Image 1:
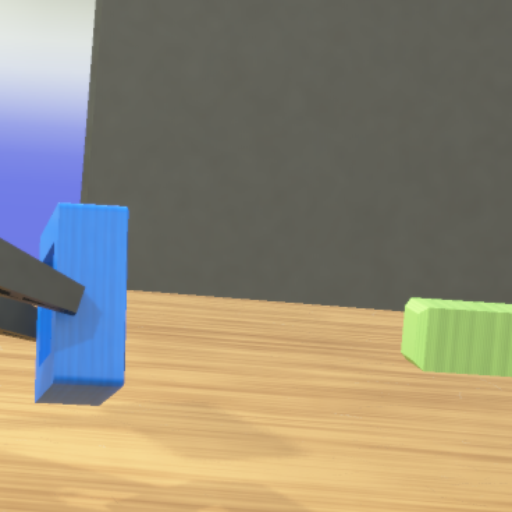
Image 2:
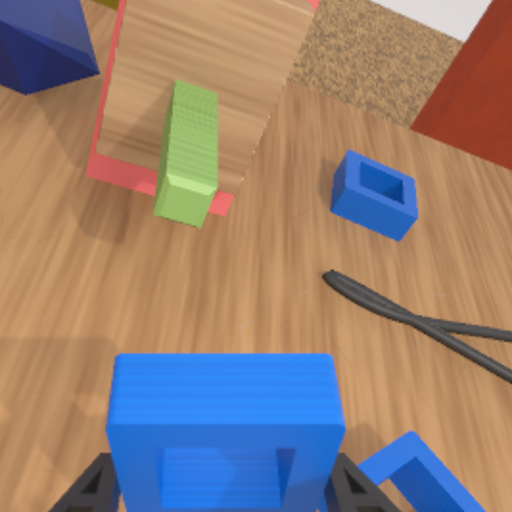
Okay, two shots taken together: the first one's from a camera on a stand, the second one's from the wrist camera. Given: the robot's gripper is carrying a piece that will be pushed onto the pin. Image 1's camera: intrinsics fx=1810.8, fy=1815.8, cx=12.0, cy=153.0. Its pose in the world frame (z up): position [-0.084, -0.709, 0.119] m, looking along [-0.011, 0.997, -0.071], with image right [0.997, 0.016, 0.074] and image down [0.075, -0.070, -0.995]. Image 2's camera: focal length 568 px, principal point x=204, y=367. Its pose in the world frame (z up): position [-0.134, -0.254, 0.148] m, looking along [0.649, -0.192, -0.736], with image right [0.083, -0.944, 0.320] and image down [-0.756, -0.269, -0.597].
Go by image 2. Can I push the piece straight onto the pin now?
No. Turn the piece 19° clockwise, as seen from its rear end. Shift the piece 10.9 mm left. Then push it straight on.
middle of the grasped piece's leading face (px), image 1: x=113, y=309
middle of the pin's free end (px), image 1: x=409, y=333
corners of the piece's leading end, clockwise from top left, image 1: x=128, y=204, x=124, y=386, x=99, y=407, x=103, y=240
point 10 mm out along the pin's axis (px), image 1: x=369, y=330
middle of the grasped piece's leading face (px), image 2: x=221, y=413
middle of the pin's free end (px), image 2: x=183, y=205
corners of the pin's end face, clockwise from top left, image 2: x=170, y=184, x=208, y=195, x=196, y=226, x=160, y=215
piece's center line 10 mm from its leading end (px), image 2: x=222, y=454
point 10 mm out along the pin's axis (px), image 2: x=182, y=226
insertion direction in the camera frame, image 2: [0.01, -0.77, 0.63]
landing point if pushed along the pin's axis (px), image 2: x=220, y=208
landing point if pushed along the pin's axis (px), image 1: x=422, y=329
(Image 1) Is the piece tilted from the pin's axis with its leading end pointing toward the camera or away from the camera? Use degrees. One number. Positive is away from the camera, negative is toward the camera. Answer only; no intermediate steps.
1
